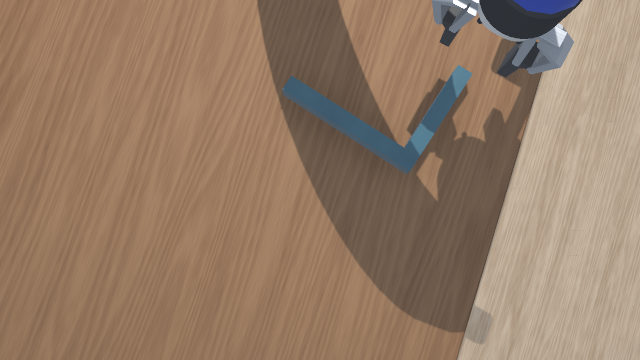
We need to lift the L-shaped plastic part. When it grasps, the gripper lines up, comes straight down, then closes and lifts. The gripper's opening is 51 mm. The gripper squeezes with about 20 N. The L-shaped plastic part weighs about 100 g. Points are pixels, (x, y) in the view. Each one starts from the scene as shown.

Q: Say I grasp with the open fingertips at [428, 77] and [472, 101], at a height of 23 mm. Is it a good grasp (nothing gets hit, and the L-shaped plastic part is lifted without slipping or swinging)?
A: Yes.

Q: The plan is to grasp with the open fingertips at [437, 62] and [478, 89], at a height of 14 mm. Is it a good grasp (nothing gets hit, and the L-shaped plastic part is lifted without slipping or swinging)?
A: Yes.

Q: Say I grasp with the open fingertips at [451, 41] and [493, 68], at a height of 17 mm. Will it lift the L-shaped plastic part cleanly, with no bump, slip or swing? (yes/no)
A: no

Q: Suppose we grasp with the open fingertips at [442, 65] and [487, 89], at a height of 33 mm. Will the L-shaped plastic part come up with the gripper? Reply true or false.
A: false

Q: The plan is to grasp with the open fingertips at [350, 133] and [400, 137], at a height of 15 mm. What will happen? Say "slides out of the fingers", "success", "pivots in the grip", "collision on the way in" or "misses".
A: collision on the way in

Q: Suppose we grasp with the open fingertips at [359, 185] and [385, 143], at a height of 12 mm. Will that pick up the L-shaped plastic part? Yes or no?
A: No

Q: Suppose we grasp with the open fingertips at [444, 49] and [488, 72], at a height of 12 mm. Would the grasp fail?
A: Yes
